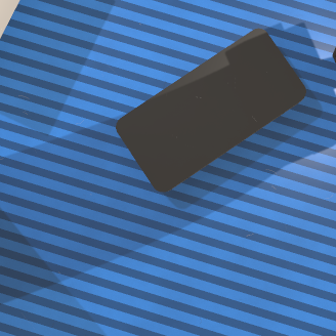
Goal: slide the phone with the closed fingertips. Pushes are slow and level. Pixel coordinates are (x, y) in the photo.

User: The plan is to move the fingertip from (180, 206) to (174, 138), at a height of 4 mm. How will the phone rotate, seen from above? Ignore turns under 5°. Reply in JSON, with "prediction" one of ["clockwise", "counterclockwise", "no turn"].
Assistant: {"prediction": "clockwise"}
